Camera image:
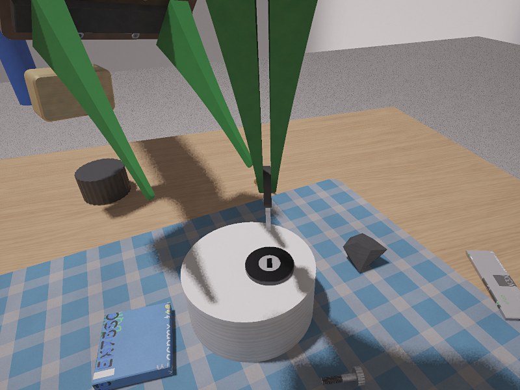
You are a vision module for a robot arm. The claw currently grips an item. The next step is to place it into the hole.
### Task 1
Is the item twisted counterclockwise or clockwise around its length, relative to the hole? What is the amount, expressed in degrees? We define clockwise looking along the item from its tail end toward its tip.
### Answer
counterclockwise, 1°
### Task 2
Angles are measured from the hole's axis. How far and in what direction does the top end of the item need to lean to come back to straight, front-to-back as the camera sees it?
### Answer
21° away from the camera
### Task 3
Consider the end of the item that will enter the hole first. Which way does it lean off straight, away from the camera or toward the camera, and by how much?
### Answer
Away from the camera, 21°
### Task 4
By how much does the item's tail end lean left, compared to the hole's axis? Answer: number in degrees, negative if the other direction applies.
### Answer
0
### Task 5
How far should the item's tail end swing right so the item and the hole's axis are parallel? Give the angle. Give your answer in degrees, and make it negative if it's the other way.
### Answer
0
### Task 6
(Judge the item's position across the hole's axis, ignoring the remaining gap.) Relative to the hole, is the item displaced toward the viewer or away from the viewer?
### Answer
Away from the viewer
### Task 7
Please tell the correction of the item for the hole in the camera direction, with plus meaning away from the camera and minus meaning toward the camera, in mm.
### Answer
-4.5 mm
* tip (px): (268, 228)
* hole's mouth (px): (269, 263)
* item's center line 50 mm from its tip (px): (267, 177)
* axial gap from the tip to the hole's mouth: 24.1 mm
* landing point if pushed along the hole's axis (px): (269, 257)
